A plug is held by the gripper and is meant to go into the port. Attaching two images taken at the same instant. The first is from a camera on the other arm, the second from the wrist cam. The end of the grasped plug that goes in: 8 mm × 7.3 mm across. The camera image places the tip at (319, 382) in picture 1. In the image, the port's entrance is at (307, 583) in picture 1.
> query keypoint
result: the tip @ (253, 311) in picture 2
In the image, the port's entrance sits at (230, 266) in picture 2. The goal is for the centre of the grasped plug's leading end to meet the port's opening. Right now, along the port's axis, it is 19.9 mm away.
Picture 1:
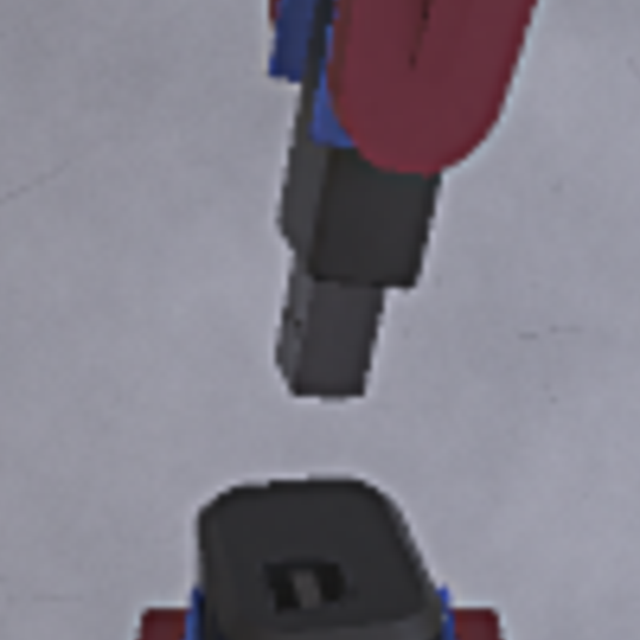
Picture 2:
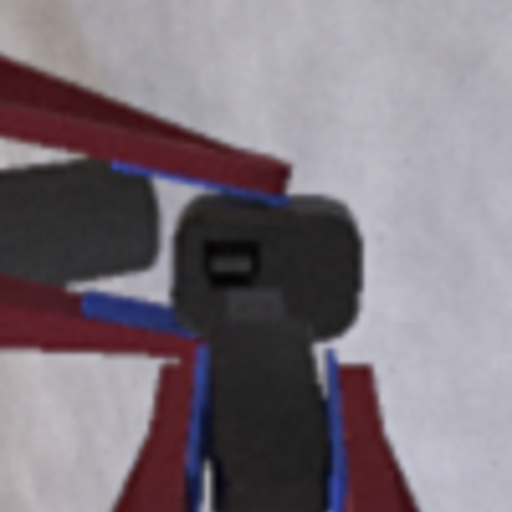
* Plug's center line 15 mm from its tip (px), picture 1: (350, 226)
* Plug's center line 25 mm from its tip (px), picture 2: (262, 397)
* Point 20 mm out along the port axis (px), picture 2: (228, 300)
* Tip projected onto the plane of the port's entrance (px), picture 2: (253, 276)
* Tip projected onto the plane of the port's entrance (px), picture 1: (315, 560)

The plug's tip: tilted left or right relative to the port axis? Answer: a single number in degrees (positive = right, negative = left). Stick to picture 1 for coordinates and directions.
-9

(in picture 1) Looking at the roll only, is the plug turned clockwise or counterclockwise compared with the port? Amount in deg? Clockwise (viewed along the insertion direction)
1° counterclockwise

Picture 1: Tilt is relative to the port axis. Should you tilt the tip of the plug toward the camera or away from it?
away

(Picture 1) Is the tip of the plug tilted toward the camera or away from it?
toward

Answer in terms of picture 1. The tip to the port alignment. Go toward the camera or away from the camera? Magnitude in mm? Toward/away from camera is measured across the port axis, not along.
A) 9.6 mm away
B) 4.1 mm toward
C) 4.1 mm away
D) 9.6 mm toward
B

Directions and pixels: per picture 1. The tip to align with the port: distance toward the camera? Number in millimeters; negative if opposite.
4.1

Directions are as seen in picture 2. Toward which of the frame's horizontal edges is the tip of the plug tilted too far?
Toward the top edge

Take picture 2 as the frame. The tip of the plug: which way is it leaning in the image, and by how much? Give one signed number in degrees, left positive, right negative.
3°

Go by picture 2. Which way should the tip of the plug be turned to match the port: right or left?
Right
